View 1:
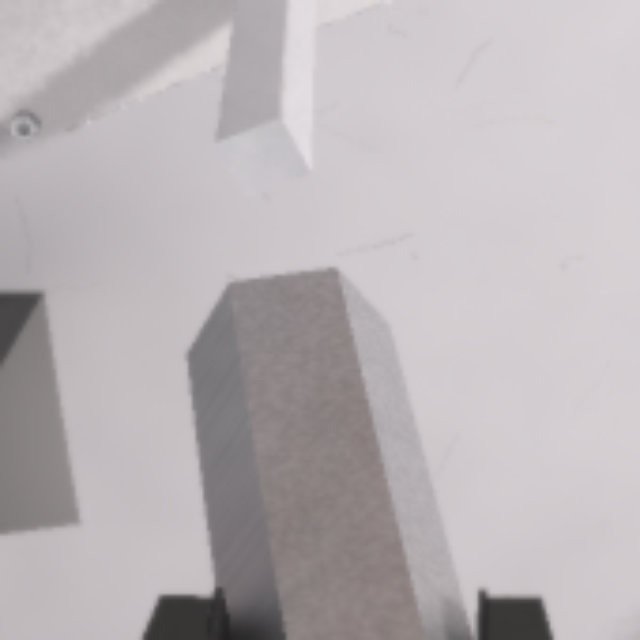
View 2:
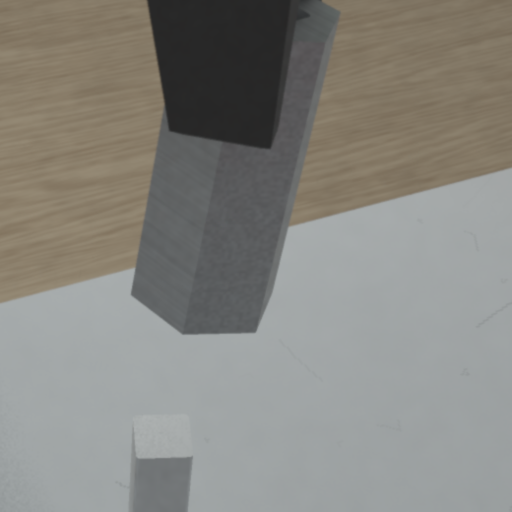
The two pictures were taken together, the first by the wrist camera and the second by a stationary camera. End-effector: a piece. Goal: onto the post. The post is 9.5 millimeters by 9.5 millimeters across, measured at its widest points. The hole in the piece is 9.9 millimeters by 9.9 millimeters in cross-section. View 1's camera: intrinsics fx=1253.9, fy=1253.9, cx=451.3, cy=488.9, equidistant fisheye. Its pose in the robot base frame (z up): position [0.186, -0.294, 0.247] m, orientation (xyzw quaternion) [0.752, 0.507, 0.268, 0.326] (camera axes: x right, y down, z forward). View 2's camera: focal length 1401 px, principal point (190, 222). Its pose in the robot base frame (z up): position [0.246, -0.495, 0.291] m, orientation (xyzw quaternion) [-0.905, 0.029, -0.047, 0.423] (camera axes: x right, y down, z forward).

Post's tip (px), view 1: (263, 158)
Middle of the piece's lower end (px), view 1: (288, 337)
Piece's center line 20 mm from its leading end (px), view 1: (315, 477)
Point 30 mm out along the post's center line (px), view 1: (252, 313)
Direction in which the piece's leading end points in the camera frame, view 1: [-0.22, -0.79, 0.57]
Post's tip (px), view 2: (162, 435)
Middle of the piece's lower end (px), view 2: (202, 295)
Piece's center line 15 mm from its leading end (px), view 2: (219, 214)
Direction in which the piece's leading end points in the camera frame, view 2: [-0.17, 0.83, 0.53]
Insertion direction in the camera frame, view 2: [-0.06, 0.77, 0.64]
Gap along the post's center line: 29.9 mm
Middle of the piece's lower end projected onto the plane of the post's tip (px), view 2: (190, 425)
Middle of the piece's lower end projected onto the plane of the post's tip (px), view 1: (293, 181)
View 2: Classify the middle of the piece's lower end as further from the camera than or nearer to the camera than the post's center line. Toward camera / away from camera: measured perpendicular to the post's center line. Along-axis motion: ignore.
Further
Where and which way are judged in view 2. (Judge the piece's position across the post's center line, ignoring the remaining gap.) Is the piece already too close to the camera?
No
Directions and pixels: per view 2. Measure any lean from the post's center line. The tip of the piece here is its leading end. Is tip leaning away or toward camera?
toward
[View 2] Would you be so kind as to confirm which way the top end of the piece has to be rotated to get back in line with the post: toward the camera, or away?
Toward
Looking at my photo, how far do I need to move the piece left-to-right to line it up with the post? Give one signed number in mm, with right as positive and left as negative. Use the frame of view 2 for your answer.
-4.5 mm
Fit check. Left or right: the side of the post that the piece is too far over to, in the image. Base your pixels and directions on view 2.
Right
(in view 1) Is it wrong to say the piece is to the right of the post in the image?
No
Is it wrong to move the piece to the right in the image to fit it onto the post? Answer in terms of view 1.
Yes
